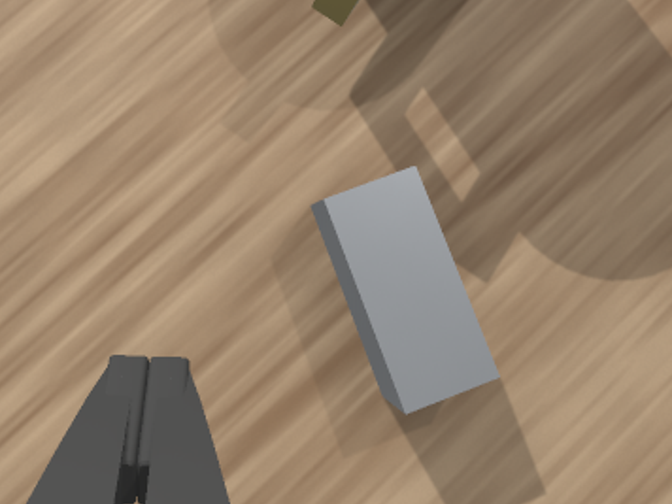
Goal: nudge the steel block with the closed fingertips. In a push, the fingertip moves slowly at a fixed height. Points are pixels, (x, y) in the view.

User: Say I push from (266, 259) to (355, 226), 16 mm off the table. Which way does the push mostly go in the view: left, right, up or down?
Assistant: right

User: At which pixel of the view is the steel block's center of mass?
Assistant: (398, 285)

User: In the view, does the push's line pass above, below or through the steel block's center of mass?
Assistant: Above it

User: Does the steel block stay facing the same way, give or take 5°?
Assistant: No.
